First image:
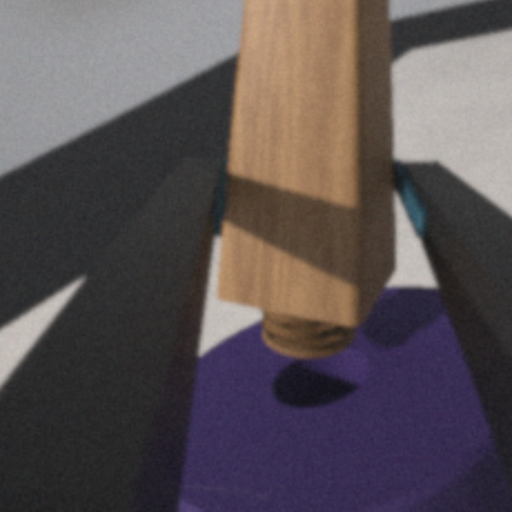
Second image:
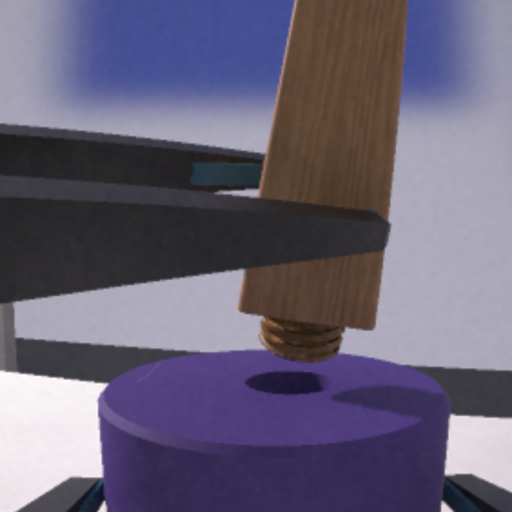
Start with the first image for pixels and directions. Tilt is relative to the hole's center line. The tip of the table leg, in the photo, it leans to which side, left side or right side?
left

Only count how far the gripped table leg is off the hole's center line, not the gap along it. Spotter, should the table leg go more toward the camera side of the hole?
Yes

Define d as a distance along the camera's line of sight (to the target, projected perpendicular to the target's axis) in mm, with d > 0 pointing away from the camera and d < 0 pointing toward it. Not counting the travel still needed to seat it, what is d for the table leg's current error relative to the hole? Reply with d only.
2
